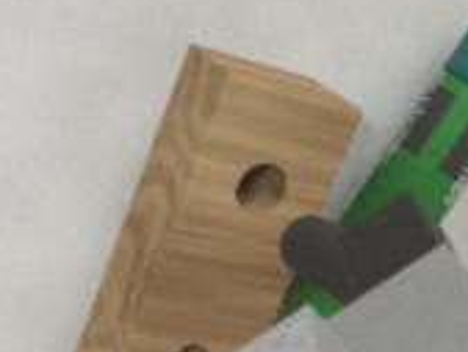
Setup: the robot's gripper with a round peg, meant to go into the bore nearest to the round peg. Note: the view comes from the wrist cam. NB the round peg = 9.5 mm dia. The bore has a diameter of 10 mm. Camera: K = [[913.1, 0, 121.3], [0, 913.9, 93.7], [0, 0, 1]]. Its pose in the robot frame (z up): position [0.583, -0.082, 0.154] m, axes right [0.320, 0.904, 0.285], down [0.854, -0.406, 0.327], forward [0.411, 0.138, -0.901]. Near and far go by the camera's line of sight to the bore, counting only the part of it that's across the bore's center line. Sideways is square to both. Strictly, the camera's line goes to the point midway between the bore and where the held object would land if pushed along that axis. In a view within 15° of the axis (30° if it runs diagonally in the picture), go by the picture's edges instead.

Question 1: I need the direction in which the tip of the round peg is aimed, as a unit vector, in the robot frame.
[0.29, -0.03, -0.96]
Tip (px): [309, 245]
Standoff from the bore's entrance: 24.5 mm
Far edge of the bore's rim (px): [277, 205]
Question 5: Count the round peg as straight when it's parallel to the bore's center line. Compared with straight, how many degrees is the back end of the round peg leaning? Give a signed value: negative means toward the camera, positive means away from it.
-15°
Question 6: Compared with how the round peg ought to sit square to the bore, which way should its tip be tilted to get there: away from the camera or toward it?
Toward it
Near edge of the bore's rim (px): [245, 172]
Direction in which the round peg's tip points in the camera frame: [-0.21, -0.06, 0.98]
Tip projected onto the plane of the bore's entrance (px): [243, 179]
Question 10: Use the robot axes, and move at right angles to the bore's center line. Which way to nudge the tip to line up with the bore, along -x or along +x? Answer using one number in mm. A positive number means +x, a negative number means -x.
3.4
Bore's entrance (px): [261, 188]
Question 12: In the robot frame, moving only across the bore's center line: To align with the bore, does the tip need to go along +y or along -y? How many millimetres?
+y, 2.6 mm
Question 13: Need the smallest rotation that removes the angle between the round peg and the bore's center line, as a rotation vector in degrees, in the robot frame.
[2, 17, 0]
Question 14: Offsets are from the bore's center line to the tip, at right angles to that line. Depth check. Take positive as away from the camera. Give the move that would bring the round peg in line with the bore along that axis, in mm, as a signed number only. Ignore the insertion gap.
+4.1
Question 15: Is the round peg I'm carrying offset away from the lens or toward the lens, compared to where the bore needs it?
It's offset toward the lens.
